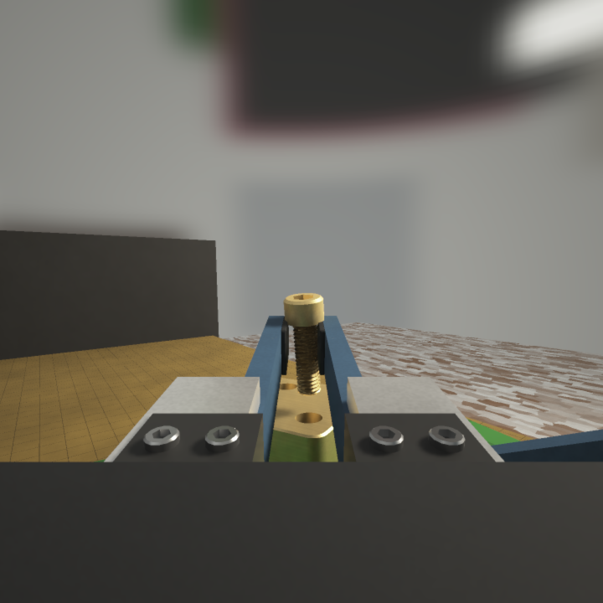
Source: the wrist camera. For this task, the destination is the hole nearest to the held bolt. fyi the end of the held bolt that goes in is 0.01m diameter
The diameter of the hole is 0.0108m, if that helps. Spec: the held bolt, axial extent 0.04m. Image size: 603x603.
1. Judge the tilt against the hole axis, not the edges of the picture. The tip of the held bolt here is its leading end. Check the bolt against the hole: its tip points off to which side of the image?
Right

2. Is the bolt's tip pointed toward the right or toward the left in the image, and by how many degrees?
Toward the right, 2.7°

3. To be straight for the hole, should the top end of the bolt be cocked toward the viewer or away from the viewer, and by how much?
Away from the viewer, 10.2°

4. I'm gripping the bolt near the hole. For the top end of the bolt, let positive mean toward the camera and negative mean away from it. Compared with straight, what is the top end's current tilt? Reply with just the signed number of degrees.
10.2

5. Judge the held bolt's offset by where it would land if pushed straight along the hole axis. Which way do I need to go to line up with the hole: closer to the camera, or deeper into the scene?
Closer to the camera.

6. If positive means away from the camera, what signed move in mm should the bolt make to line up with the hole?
-9.1 mm
